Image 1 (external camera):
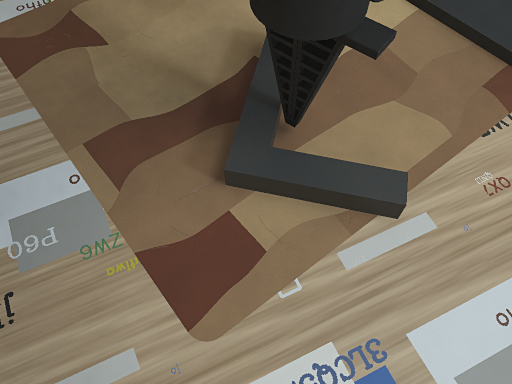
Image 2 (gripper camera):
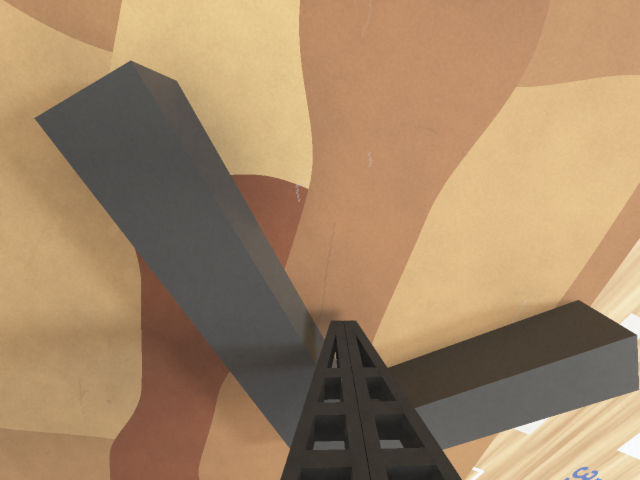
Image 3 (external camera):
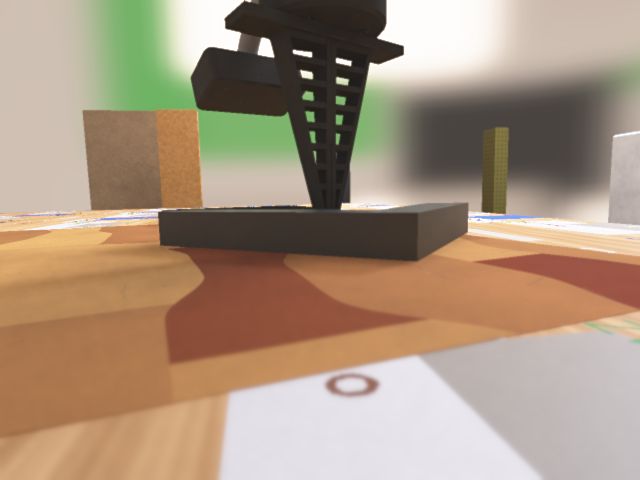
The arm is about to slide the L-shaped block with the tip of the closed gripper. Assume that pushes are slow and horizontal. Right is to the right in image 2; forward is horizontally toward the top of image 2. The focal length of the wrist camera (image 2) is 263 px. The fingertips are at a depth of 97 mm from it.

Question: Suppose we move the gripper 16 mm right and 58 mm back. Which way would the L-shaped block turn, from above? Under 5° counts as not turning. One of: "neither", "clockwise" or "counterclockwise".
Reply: neither

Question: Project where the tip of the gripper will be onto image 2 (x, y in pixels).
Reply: (375, 434)

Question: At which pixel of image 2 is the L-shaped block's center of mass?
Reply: (352, 348)

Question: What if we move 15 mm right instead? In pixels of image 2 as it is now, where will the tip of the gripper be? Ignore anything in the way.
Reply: (384, 327)
